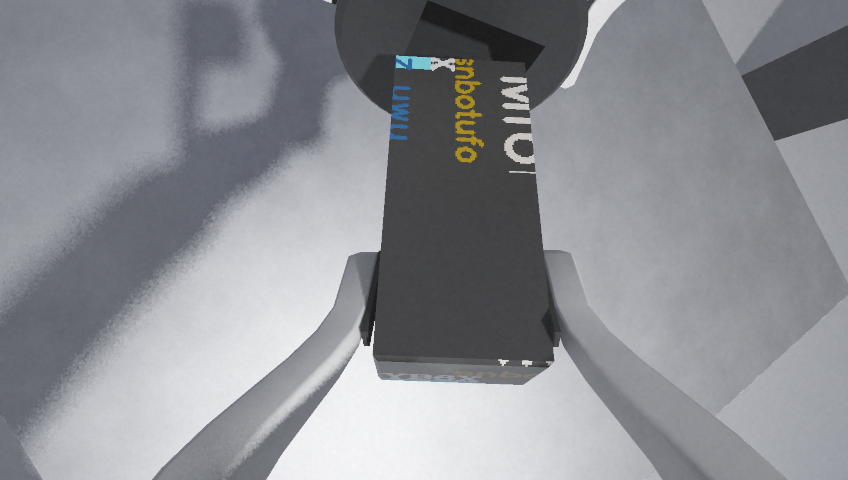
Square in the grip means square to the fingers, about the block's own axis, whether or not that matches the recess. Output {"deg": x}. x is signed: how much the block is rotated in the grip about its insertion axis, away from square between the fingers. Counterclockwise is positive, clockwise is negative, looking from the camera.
{"deg": -7}

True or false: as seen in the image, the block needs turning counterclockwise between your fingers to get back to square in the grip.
True

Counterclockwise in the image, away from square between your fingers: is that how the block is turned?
No

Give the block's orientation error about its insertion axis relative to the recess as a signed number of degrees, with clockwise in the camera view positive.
-19°

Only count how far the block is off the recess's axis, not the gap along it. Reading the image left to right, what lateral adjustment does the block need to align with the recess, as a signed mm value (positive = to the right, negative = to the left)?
+3.7 mm
